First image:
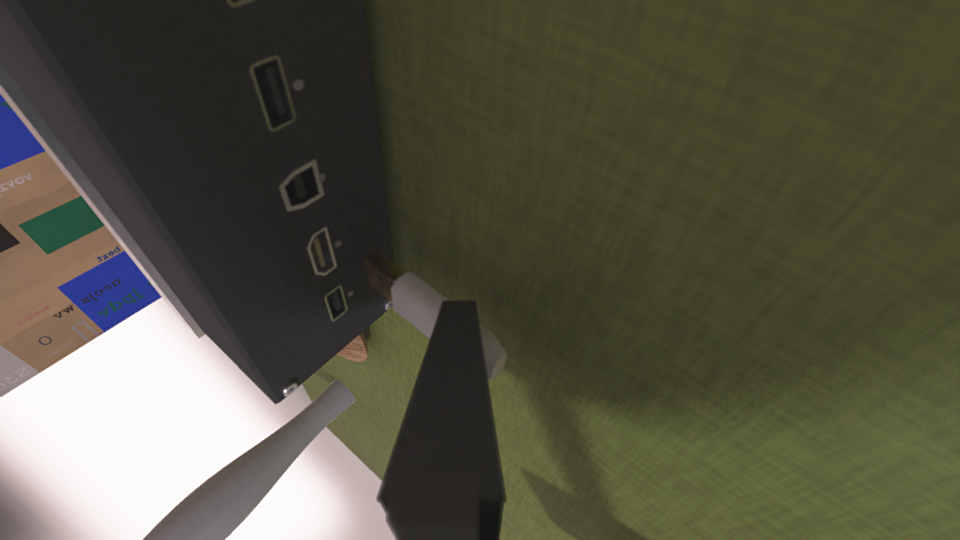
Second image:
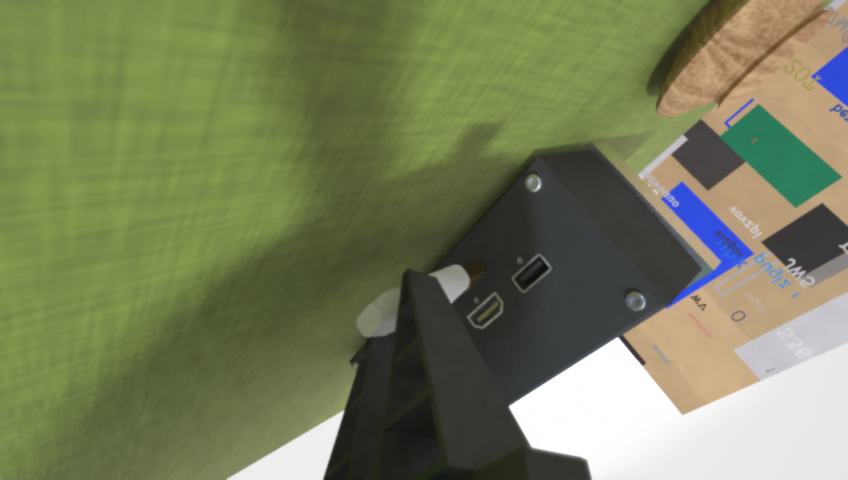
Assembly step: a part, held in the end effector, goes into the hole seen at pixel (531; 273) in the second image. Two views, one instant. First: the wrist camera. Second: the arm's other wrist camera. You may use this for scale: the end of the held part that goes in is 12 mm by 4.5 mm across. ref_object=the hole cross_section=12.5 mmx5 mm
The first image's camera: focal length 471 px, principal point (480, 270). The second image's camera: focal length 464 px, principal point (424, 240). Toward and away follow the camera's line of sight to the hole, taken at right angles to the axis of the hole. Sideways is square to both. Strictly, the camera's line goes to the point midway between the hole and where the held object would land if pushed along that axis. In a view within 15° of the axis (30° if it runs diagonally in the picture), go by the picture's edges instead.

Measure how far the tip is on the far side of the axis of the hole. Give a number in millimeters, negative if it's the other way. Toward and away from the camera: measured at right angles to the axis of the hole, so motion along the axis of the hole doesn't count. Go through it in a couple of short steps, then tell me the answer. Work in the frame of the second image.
The second image: tip at (474, 274), hole at (531, 273)
The first image: tip at (372, 267), hole at (336, 303)
Let g be the gap along the axis, d the offset away from the second image's camera, and s the offset downward in the second image
s ≈ -6.9 mm
In the second image it looks 15.8 mm out along the axis: 0.53 g + 0.85 d + 0.04 s = 15.8
In the first image it looks 0.6 mm out along the axis: 0.85 g - 0.43 d - 0.29 s = 0.6
Solving: g = 6.0 mm, d = 15.2 mm
Final answer: 15.2
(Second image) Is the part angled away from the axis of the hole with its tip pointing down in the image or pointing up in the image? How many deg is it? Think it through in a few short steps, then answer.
Tip at (474, 274)
30 mm back along its center line: (413, 301)
If it were straight, that would be at (412, 300)
The difference has a component of 1.0 px down in the image
At about 3.7 px/mm, that's 1.0 / 3.7 = 0.3 mm
Its tail end leans asin(0.3 / 30) = 1° that way, so its tip points up in the image
Final answer: Up, 1°
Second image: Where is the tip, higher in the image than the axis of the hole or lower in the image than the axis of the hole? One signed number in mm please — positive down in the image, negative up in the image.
-6.9
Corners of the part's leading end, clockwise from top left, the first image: (363, 258), (376, 249), (380, 275), (368, 284)
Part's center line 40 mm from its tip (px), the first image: (479, 351)
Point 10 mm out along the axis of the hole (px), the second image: (514, 281)
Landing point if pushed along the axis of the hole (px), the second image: (485, 270)
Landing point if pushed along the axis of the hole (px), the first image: (357, 256)
